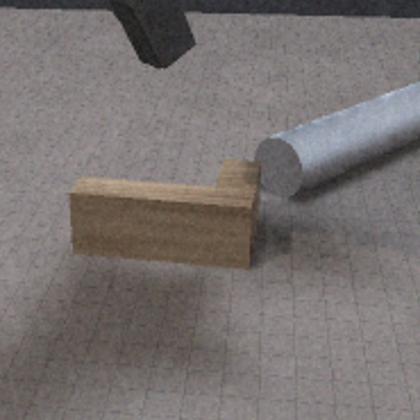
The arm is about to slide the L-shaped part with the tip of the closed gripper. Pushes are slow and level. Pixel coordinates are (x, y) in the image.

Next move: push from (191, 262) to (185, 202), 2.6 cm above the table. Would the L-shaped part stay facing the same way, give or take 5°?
Yes.

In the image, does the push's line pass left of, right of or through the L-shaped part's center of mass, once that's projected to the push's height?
Through it

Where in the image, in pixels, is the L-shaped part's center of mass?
(185, 216)

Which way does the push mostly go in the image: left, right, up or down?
up
